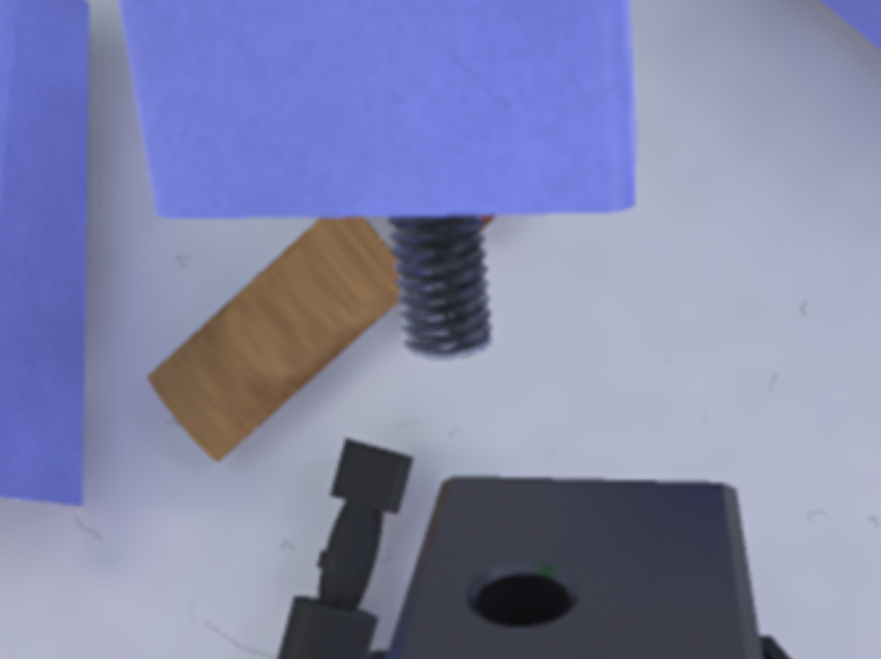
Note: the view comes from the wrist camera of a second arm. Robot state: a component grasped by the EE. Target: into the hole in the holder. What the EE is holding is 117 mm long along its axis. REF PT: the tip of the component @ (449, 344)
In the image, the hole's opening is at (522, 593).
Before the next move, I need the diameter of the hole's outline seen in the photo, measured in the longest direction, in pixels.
96
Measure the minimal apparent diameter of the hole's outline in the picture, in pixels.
55
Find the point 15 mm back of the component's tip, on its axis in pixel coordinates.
(429, 164)
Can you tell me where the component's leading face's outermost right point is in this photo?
(492, 341)
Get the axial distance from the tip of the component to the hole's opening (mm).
23
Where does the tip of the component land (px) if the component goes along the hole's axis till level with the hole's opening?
(465, 557)
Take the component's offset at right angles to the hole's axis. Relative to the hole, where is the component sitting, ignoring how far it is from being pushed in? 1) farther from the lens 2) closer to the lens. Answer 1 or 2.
1
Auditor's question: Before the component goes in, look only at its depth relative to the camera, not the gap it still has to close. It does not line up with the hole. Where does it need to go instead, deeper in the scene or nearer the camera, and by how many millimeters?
Nearer the camera, 7 mm
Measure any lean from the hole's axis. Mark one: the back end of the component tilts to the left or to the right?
left
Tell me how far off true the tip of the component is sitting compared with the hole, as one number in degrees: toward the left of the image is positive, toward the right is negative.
-2°
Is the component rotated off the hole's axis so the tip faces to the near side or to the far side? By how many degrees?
1 deg to the near side
